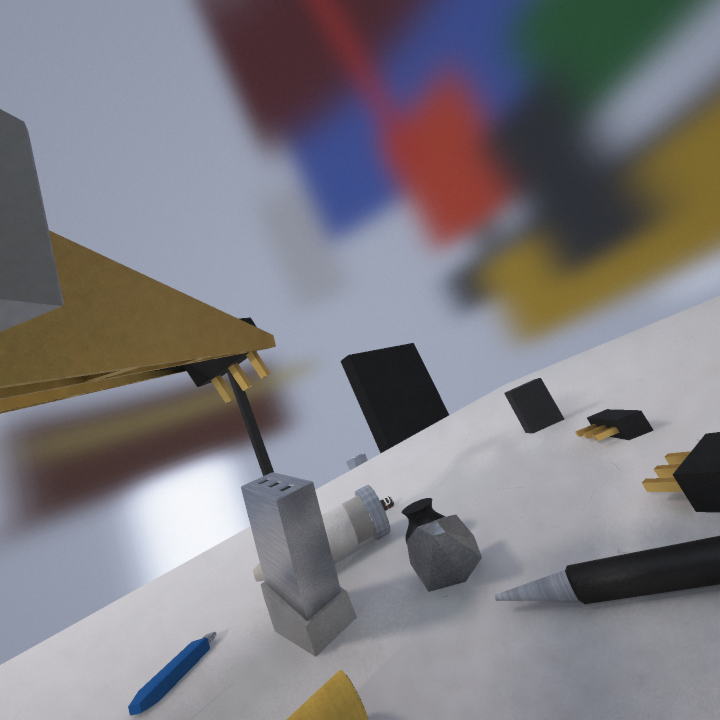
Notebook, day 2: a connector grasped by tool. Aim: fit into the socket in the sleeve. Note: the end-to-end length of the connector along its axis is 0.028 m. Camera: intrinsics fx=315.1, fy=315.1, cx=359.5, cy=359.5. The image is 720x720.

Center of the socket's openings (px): (274, 483)
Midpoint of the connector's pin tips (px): (247, 388)
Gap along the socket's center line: 45.9 mm
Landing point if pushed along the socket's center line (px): (271, 481)
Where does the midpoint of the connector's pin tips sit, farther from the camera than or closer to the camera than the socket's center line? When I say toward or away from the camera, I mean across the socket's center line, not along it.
Farther
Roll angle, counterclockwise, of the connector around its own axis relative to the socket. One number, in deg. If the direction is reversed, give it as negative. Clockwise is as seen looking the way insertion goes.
33
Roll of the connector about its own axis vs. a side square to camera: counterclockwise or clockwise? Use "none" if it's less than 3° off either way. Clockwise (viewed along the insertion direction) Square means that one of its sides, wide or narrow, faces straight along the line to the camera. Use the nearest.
Clockwise
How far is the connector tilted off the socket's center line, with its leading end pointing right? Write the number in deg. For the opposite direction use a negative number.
18
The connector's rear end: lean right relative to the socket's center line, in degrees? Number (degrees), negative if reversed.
-18
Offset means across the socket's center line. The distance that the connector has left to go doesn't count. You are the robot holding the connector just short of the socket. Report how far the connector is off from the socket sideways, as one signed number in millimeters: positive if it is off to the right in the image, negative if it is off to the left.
-0.9 mm
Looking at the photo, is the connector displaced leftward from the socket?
Yes
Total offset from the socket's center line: 6.3 mm
